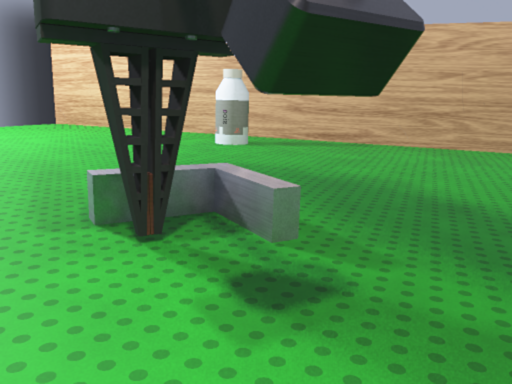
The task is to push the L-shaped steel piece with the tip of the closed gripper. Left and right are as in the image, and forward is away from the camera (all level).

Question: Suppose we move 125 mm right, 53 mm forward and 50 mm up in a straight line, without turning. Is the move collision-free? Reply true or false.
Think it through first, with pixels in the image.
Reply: Path of the gripper's tip: [148, 233] to [377, 132]
Height above the table: 4 mm to 55 mm
After 52 mm, a finger hits the L-shaped steel piece at [255, 181].
Answer: false
